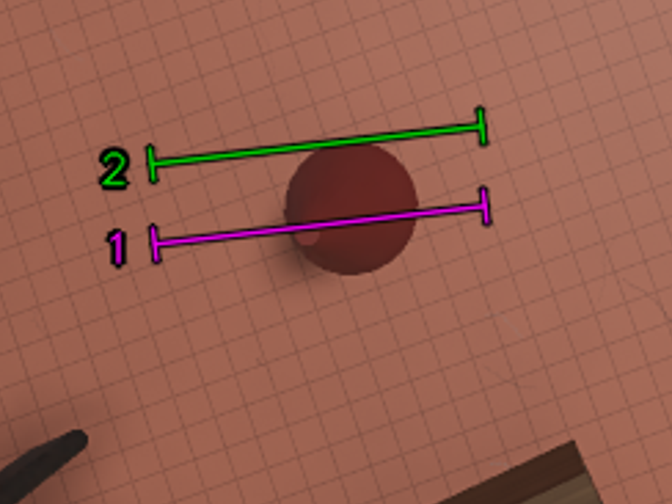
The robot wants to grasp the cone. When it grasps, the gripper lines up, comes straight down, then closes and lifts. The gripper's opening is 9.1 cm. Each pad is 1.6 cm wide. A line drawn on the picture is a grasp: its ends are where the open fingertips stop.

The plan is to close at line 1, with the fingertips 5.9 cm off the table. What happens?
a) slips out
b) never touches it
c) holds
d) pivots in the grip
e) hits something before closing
c
